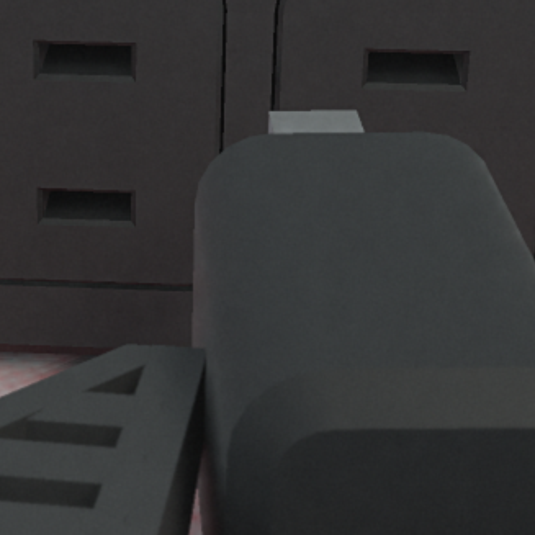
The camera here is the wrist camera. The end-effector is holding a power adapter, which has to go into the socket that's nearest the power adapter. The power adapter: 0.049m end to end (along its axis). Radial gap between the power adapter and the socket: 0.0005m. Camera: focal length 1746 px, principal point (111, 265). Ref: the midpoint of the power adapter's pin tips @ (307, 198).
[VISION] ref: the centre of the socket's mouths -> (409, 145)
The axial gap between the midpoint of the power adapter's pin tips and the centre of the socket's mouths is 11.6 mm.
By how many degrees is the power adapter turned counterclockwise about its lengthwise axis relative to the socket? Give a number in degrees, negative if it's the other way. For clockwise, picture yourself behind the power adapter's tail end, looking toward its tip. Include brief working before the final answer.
Across its tip, its midline runs from (264, 199) to (350, 198)
Matched to the socket, that would run from (264, 199) to (350, 198)
So it's rolled about 0°
Answer: 0
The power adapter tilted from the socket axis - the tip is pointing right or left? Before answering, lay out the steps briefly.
Tip at (307, 198)
30 mm back along its center line: (363, 410)
If it were straight, that would be at (315, 411)
The difference has a component of 48.3 px right
At about 17.23 px/mm, that's 48.3 / 17.23 = 2.8 mm
Its tail end leans asin(2.8 / 30) = 5° that way, so its tip points left
Answer: left
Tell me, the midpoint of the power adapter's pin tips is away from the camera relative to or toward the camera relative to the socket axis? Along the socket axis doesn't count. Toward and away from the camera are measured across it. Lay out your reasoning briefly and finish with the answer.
Tip at (307, 198), socket at (409, 145)
Gap along the axis ≈ 11.6 mm
Pushed straight in, it lands at (305, 138)
Its miss has a component of 18.9 px toward the camera
Scale that way ≈ 11.61 px/mm
Offset = 18.9 / 11.61 = 1.6 mm
Answer: toward
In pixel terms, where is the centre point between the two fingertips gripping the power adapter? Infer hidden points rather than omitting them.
(388, 403)
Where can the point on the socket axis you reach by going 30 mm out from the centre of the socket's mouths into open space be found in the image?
(441, 326)
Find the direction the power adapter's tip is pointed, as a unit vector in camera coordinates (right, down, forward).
[-0.01, -0.45, 0.89]
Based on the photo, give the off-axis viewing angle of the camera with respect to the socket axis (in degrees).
23°
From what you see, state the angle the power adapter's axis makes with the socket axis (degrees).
5°
